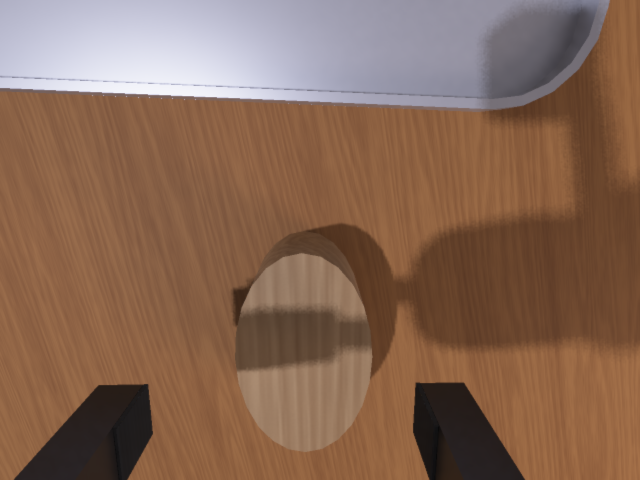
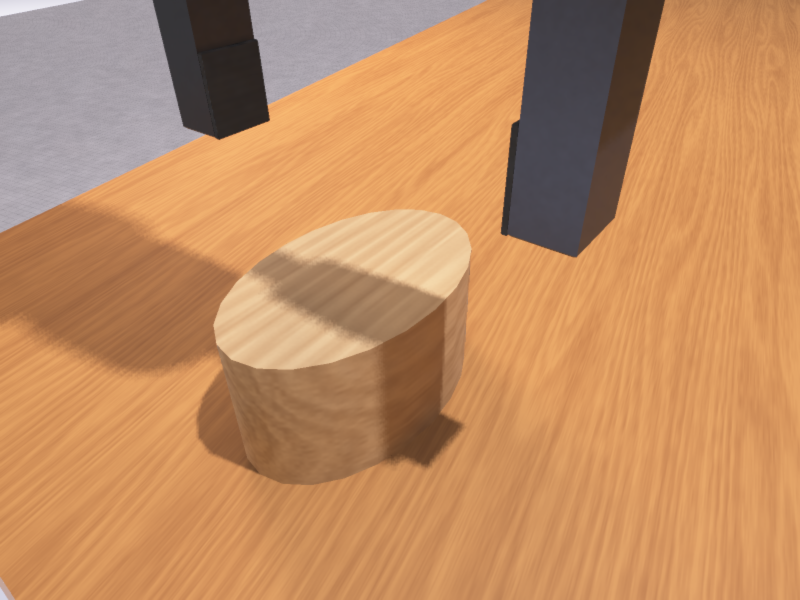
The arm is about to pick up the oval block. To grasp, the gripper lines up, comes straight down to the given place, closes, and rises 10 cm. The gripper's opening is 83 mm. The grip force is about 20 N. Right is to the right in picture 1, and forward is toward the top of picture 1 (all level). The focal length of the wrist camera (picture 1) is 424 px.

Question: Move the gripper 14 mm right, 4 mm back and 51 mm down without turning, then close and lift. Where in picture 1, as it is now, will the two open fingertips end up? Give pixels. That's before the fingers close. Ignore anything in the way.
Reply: (228, 345) and (418, 344)

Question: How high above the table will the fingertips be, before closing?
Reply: 23 mm

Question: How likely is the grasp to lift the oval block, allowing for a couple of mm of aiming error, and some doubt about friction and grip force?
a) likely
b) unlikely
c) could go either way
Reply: a
